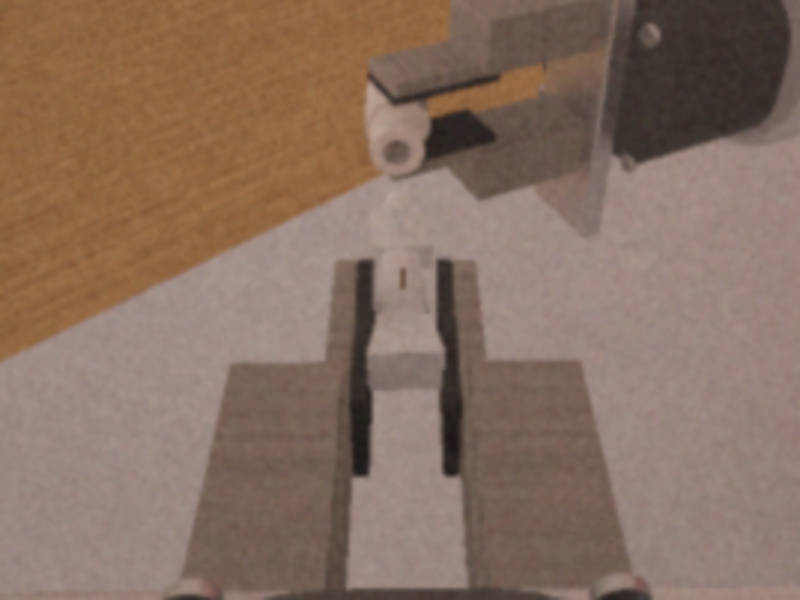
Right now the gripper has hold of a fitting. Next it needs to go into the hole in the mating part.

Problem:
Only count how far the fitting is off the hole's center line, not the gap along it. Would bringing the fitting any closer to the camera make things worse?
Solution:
No
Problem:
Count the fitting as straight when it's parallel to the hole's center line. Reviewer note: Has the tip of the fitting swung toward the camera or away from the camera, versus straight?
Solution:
The tip has swung 21° away from the camera.
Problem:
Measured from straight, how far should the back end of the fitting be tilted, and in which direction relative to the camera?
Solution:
21°, away from the camera
